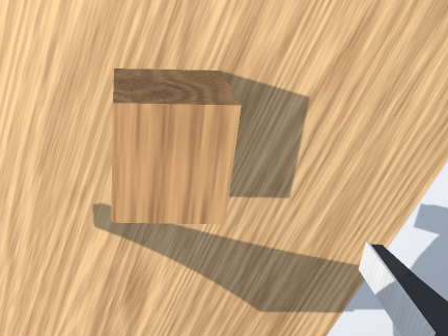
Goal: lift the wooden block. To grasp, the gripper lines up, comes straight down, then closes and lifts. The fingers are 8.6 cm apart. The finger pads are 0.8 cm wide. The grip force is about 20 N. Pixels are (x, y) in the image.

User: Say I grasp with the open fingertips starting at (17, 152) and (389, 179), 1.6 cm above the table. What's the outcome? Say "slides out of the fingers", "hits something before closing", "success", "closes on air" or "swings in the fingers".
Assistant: success
